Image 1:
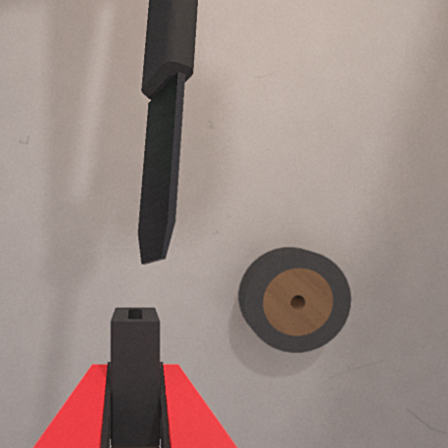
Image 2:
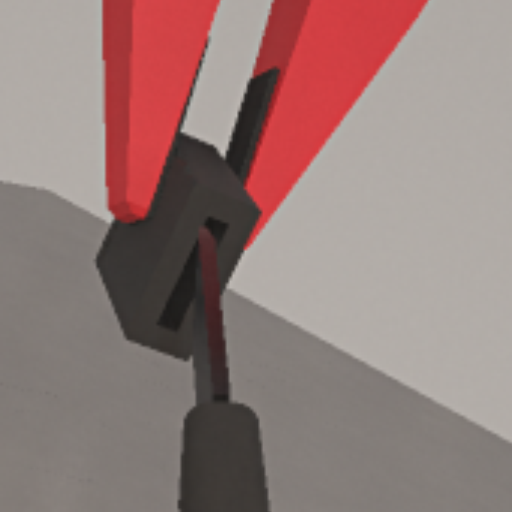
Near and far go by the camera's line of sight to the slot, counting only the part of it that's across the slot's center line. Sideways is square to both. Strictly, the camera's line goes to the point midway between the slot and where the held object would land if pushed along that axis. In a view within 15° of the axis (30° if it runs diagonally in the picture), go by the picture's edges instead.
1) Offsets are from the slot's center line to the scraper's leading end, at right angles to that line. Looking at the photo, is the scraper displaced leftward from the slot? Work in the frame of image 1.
No

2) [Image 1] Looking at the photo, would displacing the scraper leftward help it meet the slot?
Yes

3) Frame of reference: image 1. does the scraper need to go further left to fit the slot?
yes

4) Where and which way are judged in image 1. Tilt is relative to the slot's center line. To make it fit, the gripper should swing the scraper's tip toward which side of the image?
Right

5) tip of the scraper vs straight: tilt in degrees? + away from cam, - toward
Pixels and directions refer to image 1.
-11.0°

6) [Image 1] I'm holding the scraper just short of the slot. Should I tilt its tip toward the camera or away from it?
Away from the camera.

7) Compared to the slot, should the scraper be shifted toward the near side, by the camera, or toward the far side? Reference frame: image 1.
Toward the far side, 5 mm.

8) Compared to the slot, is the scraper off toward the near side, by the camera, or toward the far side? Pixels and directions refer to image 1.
Toward the near side, 5 mm.
